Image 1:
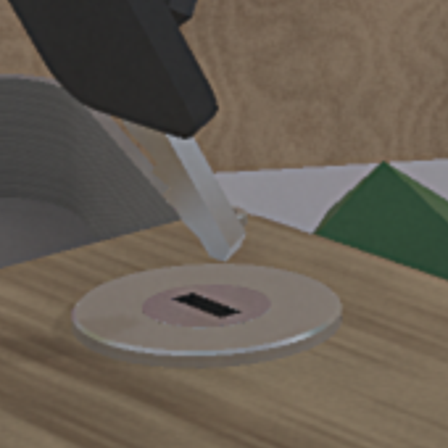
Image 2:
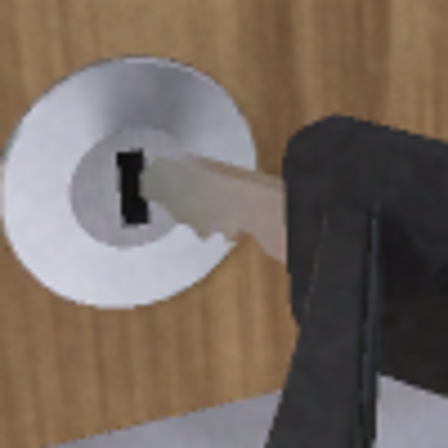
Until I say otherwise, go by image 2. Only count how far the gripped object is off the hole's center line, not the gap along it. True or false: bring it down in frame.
True

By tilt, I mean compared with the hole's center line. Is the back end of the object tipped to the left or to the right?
right

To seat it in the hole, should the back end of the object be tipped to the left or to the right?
left
